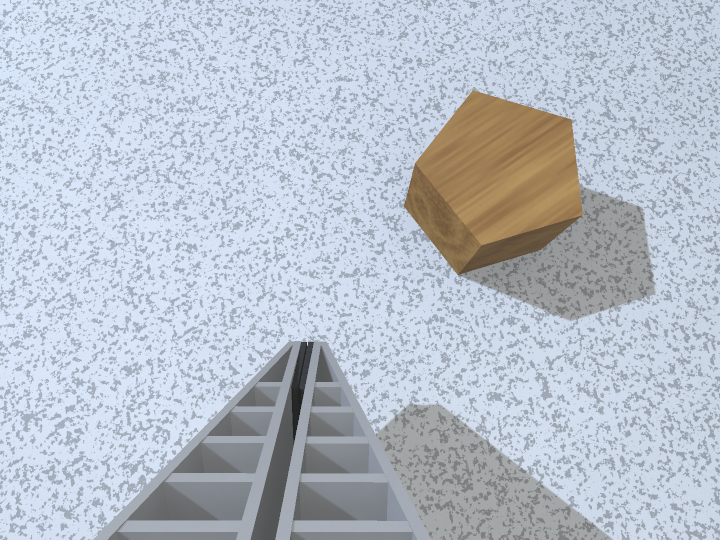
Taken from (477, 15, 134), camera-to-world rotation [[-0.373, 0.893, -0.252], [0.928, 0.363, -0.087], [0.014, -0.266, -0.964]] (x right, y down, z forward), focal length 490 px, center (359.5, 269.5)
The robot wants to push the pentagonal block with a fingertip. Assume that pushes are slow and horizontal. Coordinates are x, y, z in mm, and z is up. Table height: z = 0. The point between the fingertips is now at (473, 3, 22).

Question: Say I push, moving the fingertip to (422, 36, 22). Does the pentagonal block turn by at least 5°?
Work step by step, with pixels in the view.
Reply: The push goes from (308, 370) to (515, 223).
In the view, it goes mostly right.
The center of mass is at (489, 188). Projected to the push's height, it's at (498, 173).
The push's line passes below the center of mass.
Pushing right, below the center of mass, turns it counterclockwise.
Answer: Yes.

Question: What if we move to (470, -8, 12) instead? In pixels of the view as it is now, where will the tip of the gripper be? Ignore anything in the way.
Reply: (276, 342)
